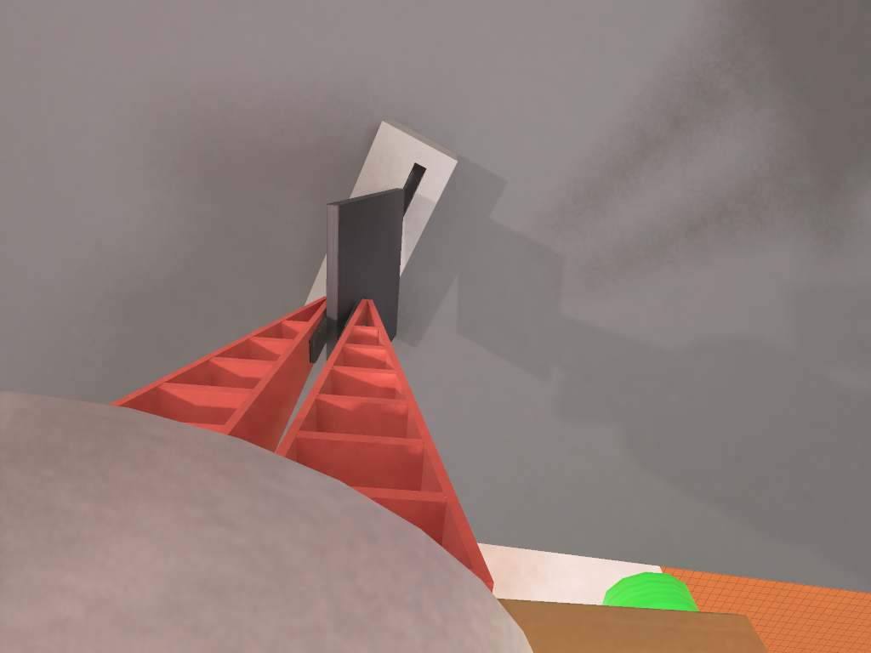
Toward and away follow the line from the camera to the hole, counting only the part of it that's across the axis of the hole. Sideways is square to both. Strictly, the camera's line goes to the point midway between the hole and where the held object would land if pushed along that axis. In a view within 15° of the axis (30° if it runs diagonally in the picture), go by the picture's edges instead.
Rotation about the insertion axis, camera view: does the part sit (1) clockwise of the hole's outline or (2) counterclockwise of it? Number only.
2
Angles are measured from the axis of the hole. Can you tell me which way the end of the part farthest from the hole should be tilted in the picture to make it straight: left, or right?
Right
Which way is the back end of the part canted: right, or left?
It's canted left.
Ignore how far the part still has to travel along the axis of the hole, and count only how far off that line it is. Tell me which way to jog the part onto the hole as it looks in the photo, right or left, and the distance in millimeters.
Left, 7 millimeters
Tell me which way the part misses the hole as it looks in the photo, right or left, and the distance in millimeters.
Right, 7 millimeters
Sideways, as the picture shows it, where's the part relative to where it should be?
Too far right
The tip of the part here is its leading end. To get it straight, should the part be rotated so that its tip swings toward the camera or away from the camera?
Toward the camera
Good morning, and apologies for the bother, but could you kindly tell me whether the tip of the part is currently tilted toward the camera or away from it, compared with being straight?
Away
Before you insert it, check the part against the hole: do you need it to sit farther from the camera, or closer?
Closer
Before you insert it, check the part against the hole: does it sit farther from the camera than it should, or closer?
Farther
